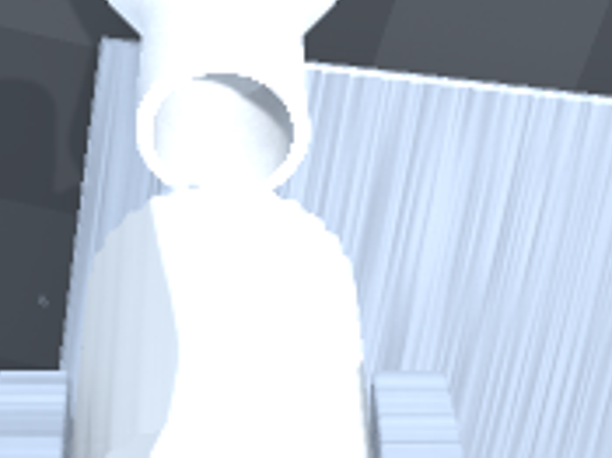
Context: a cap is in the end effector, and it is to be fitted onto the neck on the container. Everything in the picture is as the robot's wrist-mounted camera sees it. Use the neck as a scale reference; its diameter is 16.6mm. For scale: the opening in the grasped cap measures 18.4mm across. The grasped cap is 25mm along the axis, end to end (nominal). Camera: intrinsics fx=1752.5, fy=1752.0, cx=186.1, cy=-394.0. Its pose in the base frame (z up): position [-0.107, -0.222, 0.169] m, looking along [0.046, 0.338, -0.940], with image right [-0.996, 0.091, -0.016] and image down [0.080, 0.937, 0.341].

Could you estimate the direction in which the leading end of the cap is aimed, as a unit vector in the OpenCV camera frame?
[0.02, -0.34, 0.94]
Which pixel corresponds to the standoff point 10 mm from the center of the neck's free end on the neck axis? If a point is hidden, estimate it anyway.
(222, 202)
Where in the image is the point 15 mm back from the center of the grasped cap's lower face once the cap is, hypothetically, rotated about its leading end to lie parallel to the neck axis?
(221, 435)
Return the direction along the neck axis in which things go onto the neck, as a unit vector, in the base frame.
[0.00, 0.00, -1.00]
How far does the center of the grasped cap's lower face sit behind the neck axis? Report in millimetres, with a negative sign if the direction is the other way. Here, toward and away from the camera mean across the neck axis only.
0
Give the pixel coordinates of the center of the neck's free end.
(222, 133)
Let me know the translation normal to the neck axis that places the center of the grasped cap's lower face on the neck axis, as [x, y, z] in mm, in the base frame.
[-0.2, -0.3, 0.0]
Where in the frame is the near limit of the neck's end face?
(222, 58)
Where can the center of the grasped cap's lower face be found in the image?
(221, 294)
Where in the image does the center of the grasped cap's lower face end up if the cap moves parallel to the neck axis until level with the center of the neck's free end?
(220, 135)
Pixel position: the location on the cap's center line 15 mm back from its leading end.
(221, 434)
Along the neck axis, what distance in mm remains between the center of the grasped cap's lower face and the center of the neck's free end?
21 mm
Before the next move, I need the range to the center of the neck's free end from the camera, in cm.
17.4 cm
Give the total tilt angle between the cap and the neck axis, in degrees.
0°
